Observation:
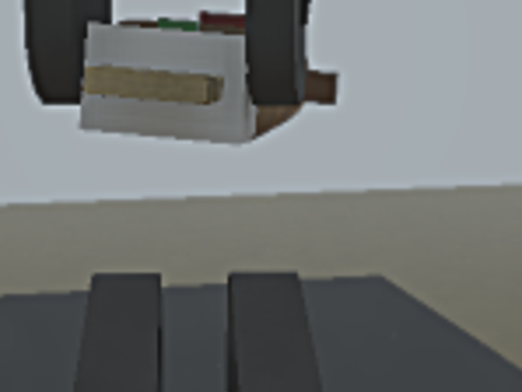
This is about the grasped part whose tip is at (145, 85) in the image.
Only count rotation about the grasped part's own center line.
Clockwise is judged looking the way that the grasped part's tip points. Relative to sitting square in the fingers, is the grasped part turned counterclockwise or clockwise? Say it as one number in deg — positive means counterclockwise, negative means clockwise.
+5
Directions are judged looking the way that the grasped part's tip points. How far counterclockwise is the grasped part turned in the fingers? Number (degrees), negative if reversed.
+5
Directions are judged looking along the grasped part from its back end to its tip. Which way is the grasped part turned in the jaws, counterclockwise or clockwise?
Counterclockwise
